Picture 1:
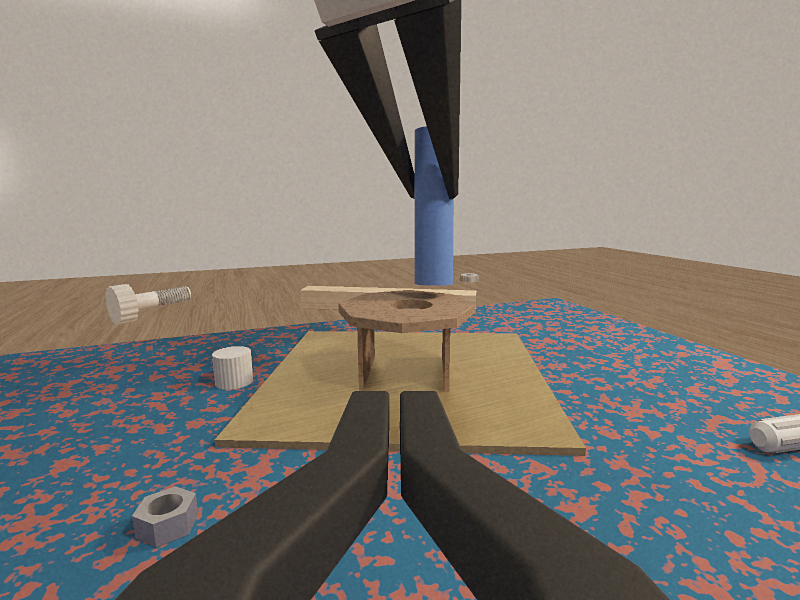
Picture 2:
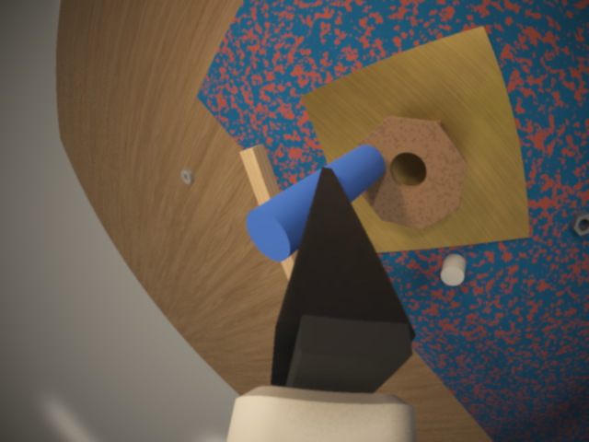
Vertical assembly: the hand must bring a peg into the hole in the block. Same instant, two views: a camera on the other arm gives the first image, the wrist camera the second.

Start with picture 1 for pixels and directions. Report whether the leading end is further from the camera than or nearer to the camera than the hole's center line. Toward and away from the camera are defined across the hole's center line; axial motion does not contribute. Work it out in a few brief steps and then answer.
Picture 1: leading end at (433, 283), hole at (411, 304)
Picture 2: leading end at (367, 163), hole at (408, 171)
Let g be the gap along the axis, d the offset away from picture 1's camera, and s the offset to the right in picture 1
s ≈ 15.2 mm
In picture 1 it looks 14.9 mm out along the axis: 0.97 g + 0.24 d - 0.01 s = 14.9
In picture 2 it looks -27.7 mm across the axis (right is positive): -0.64 d - 0.76 s = -27.7
Solving: g = 9.3 mm, d = 25.2 mm
Answer: Further
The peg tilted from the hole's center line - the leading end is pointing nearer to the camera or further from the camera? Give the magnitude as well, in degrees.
Nearer, 6°
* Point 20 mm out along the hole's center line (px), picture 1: (411, 275)
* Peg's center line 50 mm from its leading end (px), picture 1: (434, 212)
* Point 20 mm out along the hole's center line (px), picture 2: (402, 179)
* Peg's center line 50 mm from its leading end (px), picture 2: (331, 189)
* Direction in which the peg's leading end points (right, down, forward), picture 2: [0.61, -0.46, 0.65]
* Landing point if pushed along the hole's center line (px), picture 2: (371, 159)
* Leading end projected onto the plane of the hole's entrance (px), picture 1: (433, 296)
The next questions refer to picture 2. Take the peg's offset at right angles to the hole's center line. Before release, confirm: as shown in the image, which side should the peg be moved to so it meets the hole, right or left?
Right
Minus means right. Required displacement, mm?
-29.1 mm
